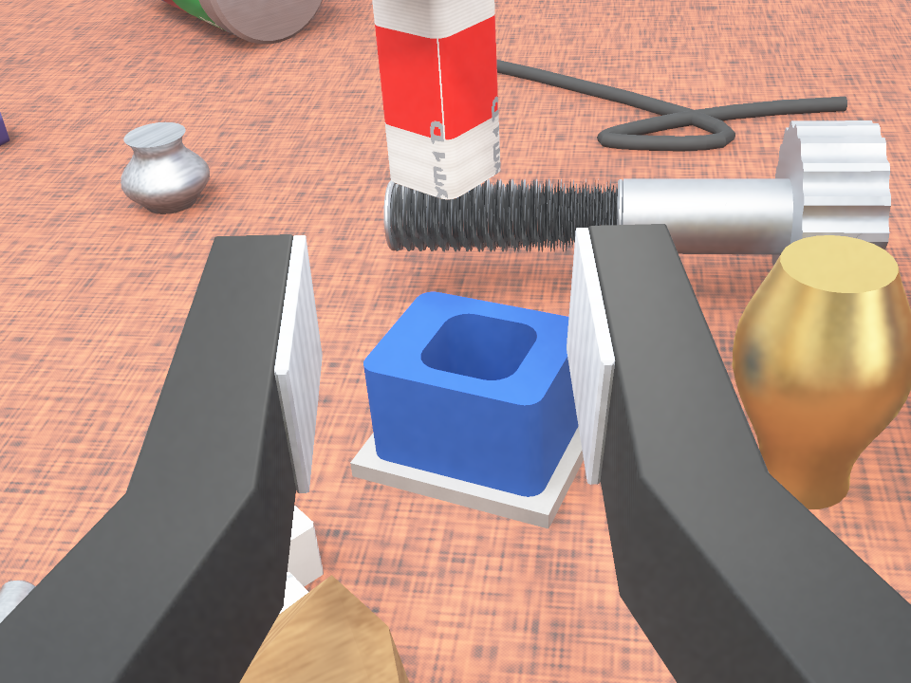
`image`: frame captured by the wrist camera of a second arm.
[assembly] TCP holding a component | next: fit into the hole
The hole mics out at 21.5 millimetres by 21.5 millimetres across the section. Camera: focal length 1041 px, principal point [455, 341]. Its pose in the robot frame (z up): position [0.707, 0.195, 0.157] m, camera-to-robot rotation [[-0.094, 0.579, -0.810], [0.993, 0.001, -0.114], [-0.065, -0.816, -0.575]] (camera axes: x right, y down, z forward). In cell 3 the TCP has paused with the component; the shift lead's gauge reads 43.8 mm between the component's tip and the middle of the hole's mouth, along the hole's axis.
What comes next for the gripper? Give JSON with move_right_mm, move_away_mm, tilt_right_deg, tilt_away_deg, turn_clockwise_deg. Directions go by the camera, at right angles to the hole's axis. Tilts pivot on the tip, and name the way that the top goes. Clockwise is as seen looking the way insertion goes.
{"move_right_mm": 4.2, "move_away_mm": 7.1, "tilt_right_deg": 0, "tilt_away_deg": 0, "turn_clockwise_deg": -16}

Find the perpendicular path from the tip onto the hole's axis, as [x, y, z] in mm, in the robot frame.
[-7.5, 3.3, 0.0]

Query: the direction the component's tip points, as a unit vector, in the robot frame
[0.00, -0.01, -1.00]

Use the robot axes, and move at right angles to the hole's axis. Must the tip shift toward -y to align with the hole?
no

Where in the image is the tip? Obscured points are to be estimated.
[445, 174]

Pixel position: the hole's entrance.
[479, 345]

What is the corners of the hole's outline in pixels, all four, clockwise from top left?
[454, 310], [544, 327], [507, 385], [411, 364]

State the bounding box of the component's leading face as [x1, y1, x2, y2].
[384, 148, 506, 202]

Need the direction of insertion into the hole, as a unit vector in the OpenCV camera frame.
[0.07, 0.82, 0.57]

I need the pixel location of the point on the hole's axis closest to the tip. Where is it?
[467, 156]

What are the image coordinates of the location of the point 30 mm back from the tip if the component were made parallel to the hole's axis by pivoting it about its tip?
[432, 10]

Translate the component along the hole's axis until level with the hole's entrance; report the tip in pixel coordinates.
[460, 366]

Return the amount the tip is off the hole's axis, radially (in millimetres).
8.2 mm
